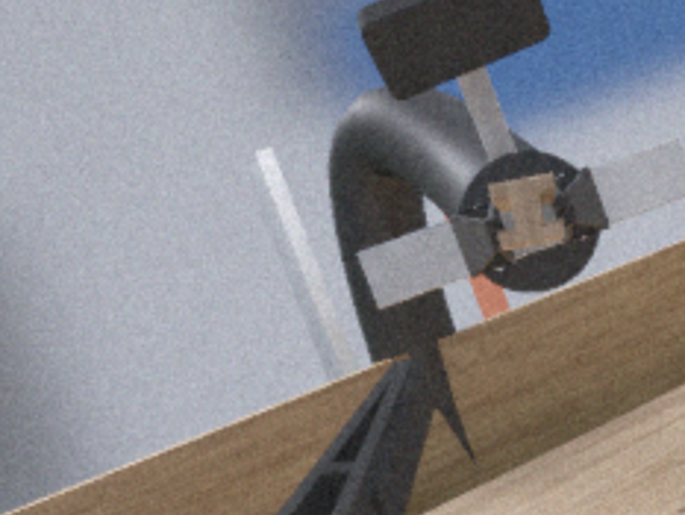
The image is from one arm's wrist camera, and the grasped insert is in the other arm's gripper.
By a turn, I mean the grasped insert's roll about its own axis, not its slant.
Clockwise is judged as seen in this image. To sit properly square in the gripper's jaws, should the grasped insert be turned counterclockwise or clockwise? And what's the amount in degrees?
counterclockwise, 9°

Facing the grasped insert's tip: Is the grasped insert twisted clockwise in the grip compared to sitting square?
yes
